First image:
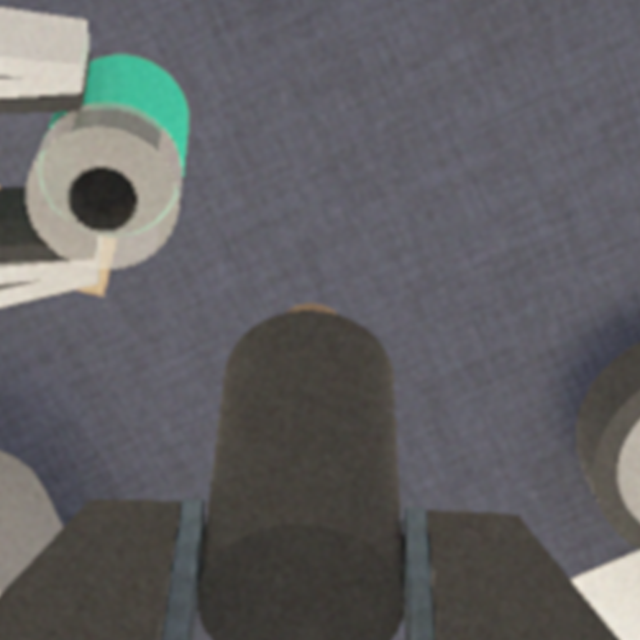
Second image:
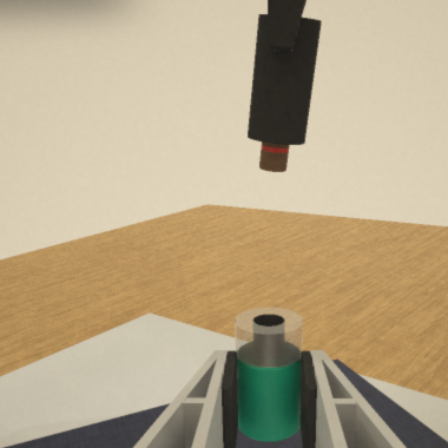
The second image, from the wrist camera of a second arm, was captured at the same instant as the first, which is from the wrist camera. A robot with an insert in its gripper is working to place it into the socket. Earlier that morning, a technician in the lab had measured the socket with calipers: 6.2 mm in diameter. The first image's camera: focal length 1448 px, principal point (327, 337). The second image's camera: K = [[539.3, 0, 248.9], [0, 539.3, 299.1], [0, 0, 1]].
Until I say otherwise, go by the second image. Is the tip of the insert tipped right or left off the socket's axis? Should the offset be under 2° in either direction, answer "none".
left
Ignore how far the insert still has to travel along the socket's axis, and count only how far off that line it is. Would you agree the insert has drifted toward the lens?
No
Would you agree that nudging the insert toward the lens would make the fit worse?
No
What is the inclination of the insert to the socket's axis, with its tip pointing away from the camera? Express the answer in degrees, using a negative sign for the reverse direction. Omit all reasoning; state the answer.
+3.4
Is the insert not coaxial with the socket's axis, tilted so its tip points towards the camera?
no
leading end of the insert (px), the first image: (310, 335)
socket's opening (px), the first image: (102, 199)
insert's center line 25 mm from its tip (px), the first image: (302, 567)
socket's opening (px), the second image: (268, 320)
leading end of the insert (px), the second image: (272, 169)
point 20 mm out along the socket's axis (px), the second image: (268, 219)
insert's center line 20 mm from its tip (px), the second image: (284, 65)
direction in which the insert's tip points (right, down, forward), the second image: [-0.10, 0.90, 0.41]
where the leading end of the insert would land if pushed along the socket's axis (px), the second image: (272, 289)
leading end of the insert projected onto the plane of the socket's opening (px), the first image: (299, 204)
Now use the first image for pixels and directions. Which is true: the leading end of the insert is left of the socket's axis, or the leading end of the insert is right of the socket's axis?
right
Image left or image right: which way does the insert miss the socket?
Image right
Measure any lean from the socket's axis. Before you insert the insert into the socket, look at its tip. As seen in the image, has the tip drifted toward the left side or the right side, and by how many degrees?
The right side, 2.6 degrees
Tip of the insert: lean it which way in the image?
Left
